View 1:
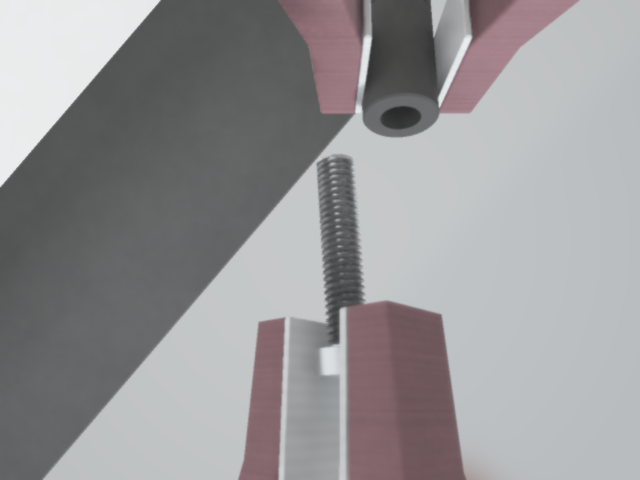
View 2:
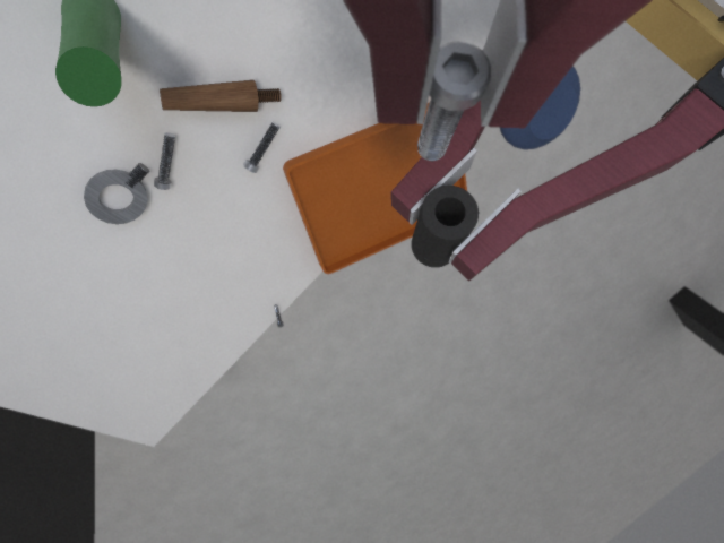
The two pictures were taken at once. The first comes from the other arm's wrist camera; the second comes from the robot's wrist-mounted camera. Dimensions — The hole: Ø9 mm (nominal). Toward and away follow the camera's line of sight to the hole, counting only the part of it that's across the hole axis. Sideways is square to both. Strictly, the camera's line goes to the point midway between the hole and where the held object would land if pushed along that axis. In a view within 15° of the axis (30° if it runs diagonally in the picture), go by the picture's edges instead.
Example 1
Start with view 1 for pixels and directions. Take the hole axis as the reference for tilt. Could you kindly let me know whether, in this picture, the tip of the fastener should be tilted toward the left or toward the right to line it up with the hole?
The tip should be tilted toward the right.
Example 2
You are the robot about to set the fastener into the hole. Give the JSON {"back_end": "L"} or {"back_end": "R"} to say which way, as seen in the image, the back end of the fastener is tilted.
{"back_end": "R"}
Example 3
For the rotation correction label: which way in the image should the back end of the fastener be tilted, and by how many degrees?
Left, 4°
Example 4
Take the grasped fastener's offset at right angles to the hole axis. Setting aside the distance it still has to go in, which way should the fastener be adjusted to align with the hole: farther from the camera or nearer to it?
Farther
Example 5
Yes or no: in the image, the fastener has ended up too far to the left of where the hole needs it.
Yes
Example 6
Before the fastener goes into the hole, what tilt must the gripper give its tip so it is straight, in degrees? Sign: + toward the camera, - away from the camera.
-4°
